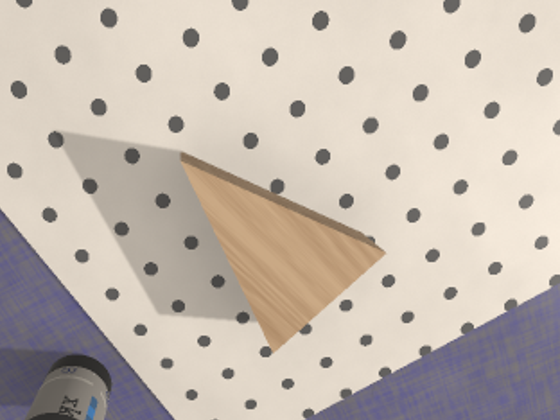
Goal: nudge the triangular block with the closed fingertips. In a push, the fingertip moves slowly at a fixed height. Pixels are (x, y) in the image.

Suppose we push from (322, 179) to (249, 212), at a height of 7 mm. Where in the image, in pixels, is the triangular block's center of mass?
(276, 249)

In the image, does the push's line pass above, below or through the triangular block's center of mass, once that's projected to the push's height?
Above it

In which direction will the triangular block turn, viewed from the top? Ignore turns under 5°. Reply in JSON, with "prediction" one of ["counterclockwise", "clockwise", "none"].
{"prediction": "counterclockwise"}
